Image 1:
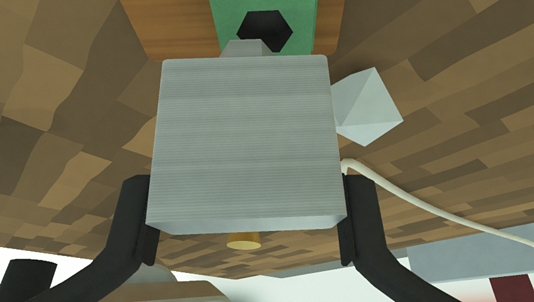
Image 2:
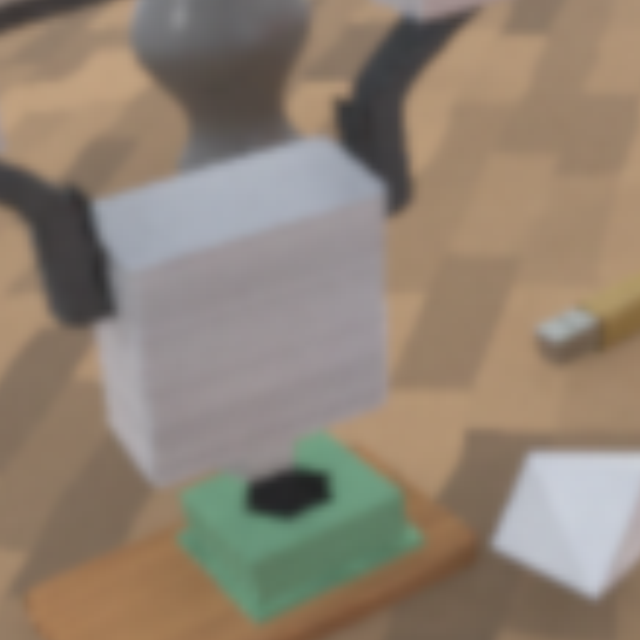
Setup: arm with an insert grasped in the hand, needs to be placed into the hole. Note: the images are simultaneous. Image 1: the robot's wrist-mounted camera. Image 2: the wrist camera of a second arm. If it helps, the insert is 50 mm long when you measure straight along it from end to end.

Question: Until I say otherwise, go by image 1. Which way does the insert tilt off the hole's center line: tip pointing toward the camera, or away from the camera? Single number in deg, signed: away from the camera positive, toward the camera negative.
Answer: -9

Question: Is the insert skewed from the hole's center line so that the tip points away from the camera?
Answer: No

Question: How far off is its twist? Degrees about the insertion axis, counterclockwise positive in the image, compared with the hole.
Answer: -3

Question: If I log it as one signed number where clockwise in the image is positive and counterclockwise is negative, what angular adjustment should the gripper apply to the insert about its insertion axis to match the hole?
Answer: -3°

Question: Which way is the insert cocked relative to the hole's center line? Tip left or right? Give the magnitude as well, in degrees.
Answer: Left, 3 degrees

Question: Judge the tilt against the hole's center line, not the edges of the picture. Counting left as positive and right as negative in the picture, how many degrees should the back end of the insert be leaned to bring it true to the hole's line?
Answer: 3°

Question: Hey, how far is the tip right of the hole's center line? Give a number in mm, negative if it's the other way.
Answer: -5
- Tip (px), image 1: (247, 56)
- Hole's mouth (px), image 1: (264, 33)
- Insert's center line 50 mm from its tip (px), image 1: (249, 224)
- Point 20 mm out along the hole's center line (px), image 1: (263, 78)
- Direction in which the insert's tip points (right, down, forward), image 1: [-0.04, -0.93, 0.36]
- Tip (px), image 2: (251, 449)
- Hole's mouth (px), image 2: (288, 492)
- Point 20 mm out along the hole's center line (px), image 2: (270, 396)
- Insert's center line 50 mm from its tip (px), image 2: (232, 200)
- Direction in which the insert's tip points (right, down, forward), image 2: [0.00, 0.72, 0.69]
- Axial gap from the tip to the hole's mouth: 11 mm
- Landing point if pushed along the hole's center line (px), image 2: (262, 502)
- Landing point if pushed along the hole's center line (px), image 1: (248, 32)

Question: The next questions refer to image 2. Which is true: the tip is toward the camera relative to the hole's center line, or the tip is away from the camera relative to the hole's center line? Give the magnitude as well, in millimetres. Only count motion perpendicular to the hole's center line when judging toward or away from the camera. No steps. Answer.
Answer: Toward, 2 mm
